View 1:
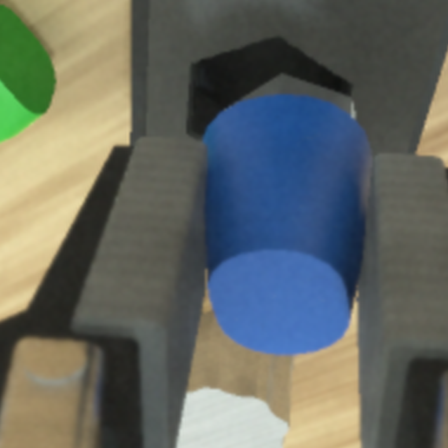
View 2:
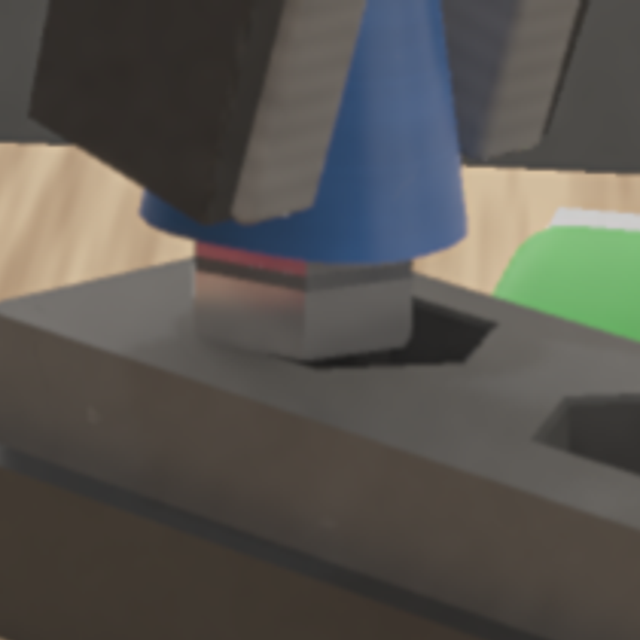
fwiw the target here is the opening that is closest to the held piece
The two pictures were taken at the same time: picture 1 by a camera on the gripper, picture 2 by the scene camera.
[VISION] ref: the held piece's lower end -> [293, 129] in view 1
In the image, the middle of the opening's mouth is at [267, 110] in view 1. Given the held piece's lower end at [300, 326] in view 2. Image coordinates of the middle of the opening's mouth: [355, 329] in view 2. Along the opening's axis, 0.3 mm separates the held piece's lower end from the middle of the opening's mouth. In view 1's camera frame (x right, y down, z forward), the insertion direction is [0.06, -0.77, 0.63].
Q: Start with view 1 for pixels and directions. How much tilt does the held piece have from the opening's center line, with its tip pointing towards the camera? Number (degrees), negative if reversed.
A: 0

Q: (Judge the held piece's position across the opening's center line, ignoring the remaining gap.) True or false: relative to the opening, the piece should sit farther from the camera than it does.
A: False

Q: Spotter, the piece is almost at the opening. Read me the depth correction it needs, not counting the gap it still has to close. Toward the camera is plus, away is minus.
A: +2.4 mm

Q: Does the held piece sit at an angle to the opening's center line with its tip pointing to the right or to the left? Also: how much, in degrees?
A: 0°

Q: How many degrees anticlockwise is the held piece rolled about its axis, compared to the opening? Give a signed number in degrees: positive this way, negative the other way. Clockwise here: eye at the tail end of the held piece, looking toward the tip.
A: 16

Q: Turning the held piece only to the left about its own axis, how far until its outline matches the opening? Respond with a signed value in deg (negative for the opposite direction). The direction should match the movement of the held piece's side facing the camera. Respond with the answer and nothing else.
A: -16
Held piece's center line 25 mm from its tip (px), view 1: [281, 282]
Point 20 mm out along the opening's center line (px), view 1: [255, 228]
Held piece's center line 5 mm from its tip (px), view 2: [302, 261]
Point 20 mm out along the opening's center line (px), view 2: [364, 68]
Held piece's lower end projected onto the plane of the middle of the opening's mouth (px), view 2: [300, 330]
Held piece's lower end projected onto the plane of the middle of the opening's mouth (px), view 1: [293, 127]
